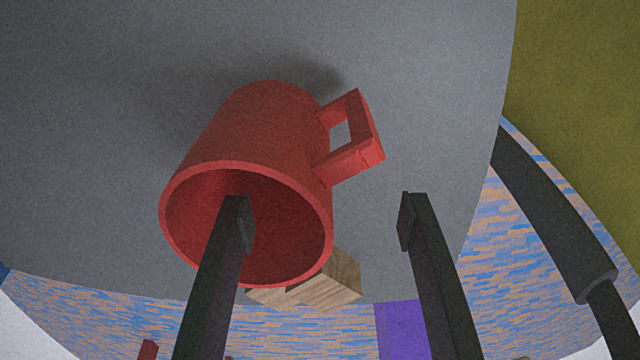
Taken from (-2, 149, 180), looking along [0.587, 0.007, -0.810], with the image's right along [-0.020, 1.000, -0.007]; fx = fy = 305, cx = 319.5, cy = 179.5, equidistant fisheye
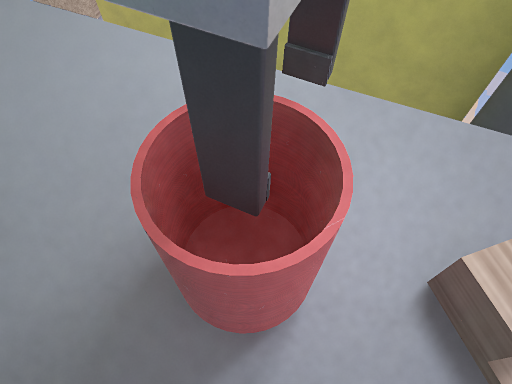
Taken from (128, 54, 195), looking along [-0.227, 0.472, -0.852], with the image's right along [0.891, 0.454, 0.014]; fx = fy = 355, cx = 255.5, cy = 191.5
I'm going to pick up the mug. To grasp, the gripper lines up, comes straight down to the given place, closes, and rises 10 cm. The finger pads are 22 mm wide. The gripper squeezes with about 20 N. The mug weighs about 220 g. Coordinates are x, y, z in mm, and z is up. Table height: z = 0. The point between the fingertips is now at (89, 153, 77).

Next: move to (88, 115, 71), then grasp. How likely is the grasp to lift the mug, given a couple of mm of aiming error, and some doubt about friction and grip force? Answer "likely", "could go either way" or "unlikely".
unlikely
